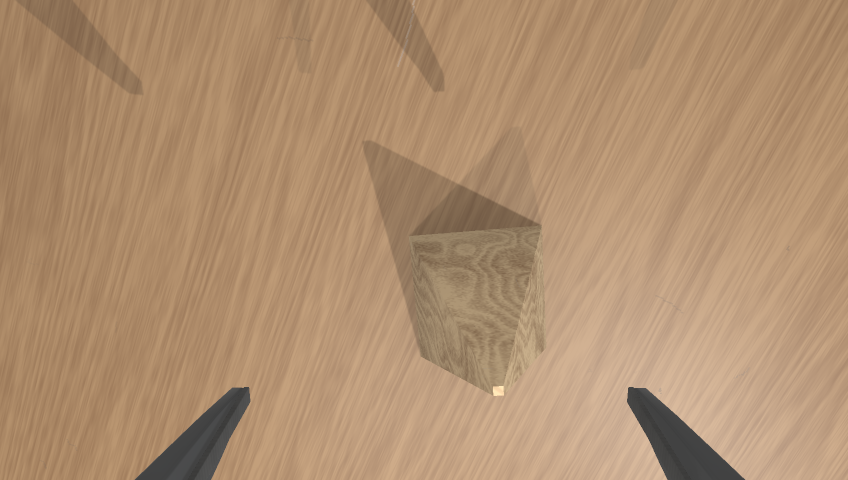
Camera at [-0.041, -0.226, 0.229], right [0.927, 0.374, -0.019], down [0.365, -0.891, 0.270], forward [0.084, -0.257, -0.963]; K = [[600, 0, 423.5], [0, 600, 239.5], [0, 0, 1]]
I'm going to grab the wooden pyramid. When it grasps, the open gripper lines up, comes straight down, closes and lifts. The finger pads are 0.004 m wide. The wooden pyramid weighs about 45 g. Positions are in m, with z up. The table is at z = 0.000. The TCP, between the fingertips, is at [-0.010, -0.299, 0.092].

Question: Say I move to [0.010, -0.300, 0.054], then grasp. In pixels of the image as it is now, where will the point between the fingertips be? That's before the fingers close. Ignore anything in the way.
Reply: [495, 354]

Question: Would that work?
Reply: Yes.

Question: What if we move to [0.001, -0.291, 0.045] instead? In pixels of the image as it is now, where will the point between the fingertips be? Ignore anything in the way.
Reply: [479, 310]

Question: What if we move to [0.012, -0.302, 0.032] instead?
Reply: [491, 334]

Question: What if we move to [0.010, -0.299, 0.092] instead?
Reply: [508, 420]

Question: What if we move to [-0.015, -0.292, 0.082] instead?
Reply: [432, 344]
